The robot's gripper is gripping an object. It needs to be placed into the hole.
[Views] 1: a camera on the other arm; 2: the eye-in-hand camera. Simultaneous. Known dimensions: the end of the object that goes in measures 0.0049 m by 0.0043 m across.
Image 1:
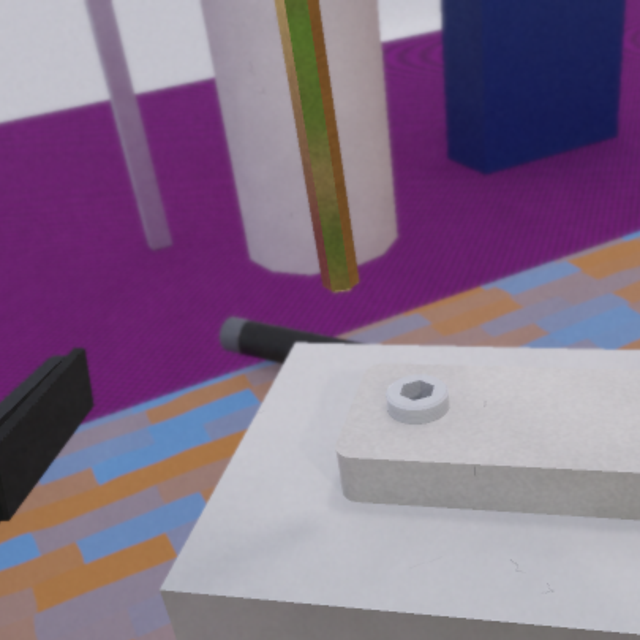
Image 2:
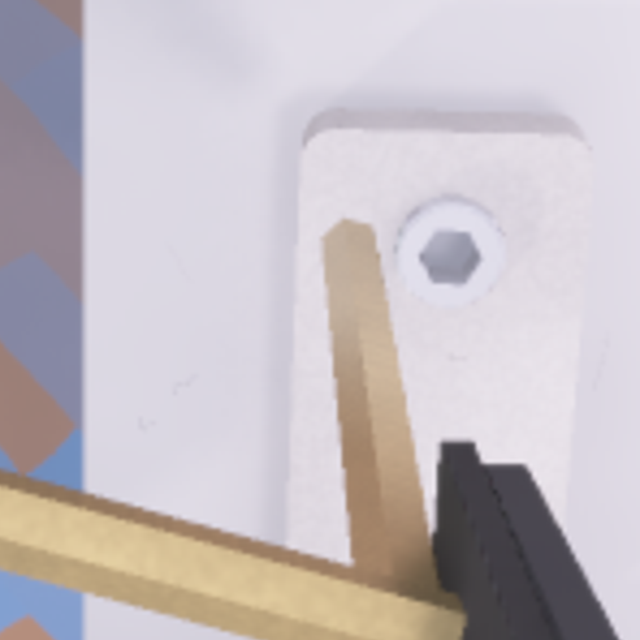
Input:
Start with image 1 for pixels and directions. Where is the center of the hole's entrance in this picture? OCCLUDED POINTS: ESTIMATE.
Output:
x=417, y=390
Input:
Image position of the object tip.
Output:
x=341, y=285
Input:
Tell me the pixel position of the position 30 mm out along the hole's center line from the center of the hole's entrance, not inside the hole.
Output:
x=401, y=204
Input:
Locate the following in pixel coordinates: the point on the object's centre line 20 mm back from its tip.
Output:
x=317, y=133
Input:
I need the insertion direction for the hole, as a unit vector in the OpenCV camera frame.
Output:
[0.09, 0.83, 0.55]
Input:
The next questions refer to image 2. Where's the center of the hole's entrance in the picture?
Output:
x=450, y=257
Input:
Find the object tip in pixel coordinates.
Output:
x=350, y=245
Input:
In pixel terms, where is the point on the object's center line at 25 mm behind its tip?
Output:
x=361, y=329
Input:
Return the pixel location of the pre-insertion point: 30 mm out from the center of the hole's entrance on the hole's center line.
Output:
x=462, y=362
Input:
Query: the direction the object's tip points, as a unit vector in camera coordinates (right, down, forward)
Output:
[0.07, -0.37, 0.93]
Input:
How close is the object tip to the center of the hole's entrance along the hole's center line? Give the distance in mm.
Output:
22.4 mm
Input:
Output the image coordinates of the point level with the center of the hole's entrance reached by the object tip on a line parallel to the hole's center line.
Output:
x=351, y=177
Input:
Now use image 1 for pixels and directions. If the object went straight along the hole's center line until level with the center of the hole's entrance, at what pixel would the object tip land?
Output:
x=359, y=422
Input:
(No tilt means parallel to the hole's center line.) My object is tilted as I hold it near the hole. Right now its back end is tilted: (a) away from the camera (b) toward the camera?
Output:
a
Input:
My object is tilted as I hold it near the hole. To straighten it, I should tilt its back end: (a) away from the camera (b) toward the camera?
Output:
b
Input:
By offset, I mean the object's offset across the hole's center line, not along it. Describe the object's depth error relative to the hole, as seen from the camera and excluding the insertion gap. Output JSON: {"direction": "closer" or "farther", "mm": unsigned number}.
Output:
{"direction": "closer", "mm": 7.1}
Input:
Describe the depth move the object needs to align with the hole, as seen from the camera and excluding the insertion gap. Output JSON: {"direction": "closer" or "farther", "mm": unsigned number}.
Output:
{"direction": "farther", "mm": 7.1}
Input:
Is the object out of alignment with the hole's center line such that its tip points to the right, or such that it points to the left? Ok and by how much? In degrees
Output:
1 degree right
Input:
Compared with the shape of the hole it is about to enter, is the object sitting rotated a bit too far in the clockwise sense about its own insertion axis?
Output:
Yes
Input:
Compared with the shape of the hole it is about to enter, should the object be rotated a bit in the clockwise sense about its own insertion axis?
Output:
No
